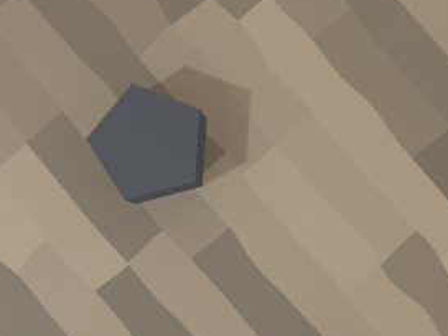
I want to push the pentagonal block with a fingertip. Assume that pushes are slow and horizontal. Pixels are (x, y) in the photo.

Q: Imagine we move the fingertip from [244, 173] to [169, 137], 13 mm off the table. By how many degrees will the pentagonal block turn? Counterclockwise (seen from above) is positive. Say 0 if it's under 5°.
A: 20
